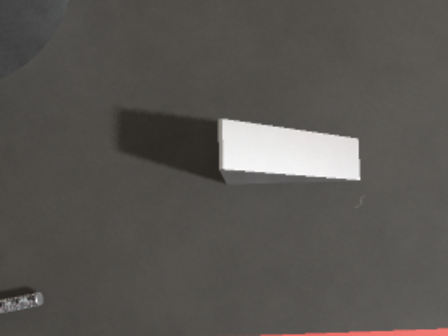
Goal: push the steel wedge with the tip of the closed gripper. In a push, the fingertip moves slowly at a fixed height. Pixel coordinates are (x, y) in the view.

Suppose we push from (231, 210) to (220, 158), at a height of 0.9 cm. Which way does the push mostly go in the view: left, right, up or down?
up

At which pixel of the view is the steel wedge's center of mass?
(273, 156)

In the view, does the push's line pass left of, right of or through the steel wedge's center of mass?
Left of it

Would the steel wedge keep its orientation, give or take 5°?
No
